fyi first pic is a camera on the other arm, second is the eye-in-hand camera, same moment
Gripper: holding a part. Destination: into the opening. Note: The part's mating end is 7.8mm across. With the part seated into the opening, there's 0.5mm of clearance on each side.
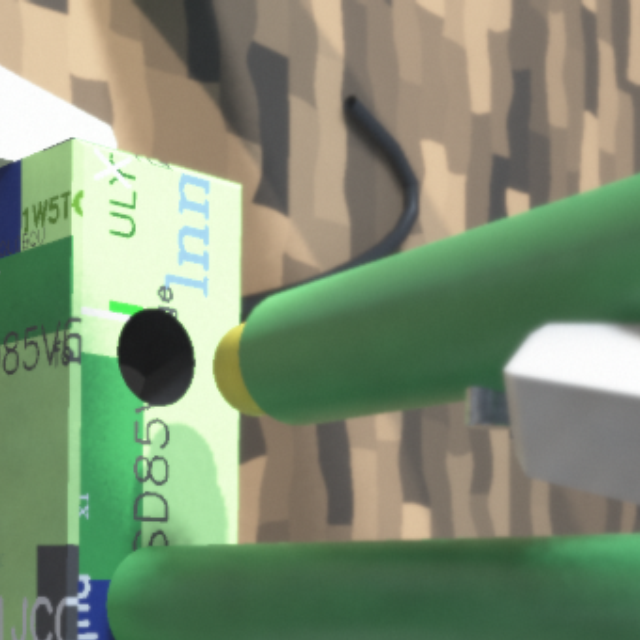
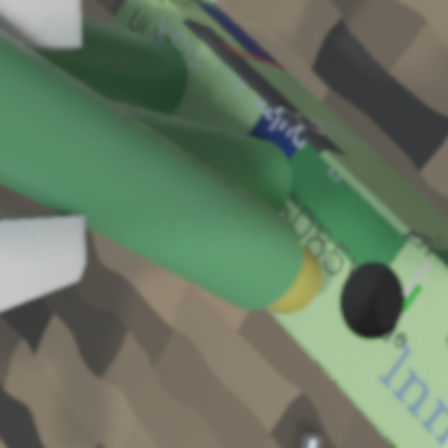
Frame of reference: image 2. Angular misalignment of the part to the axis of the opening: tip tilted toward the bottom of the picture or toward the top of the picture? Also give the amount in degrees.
Down, 12°
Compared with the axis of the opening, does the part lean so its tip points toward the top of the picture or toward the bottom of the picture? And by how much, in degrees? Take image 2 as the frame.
Down, 12°
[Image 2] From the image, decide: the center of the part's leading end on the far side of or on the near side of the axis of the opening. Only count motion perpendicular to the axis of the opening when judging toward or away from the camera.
Far side
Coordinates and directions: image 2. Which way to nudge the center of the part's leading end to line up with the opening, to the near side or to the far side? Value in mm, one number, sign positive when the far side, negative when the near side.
-2.4
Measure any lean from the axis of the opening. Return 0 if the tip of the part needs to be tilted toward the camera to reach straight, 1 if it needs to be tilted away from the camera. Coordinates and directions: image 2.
0
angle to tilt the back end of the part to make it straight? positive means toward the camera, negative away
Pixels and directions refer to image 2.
-6°
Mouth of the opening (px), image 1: [157, 357]
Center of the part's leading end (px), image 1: [251, 370]
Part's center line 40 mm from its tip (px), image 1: [577, 291]
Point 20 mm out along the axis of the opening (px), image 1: [309, 327]
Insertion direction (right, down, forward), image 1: [-0.69, 0.01, 0.72]
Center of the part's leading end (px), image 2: [291, 280]
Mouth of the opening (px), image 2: [371, 300]
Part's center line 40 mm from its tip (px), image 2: [78, 154]
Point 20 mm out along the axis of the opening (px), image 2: [265, 285]
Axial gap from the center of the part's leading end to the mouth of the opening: 12.5 mm
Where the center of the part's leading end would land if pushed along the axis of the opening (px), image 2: [355, 289]
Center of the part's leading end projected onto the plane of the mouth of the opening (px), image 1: [160, 385]
